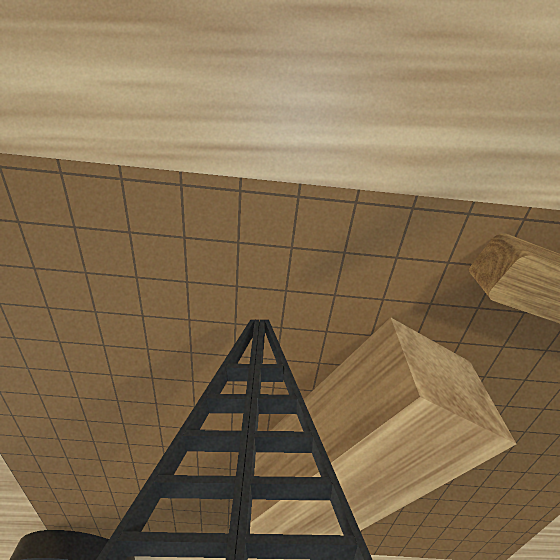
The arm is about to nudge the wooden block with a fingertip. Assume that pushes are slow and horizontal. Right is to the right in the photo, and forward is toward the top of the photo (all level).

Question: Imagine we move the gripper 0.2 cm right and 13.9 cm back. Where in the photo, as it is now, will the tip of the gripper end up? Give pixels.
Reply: (271, 505)

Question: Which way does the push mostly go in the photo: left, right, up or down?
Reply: down

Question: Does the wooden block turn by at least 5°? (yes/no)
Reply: yes
